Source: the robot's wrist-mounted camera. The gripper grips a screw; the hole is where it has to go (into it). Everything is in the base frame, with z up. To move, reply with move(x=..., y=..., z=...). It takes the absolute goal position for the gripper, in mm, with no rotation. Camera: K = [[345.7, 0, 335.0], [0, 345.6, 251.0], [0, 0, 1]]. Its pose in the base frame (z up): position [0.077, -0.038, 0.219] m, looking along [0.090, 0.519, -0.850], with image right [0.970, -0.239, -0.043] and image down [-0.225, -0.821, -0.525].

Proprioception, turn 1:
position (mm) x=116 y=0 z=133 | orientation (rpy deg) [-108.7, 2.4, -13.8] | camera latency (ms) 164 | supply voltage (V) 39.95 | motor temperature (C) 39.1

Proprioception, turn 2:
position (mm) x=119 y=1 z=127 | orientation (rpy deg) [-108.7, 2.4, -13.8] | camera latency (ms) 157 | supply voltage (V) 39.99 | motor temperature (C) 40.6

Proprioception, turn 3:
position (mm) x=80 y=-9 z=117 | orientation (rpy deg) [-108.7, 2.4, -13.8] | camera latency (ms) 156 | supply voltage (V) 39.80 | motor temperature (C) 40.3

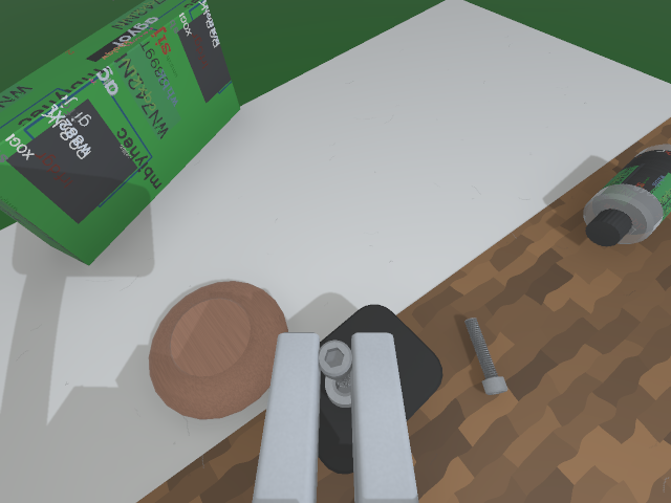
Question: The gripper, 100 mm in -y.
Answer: move(x=80, y=-109, z=117)
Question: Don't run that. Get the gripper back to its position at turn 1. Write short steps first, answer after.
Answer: Now at x=80 y=-9 z=117
Move by x=36 y=9 z=16
x: 80 + 36 = 116
y: -9 + 9 = 0
z: 117 + 16 = 133
So: move(x=116, y=0, z=133)
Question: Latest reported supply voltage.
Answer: 39.80 V
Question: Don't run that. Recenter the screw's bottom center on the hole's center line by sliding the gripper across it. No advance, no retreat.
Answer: move(x=80, y=-9, z=117)
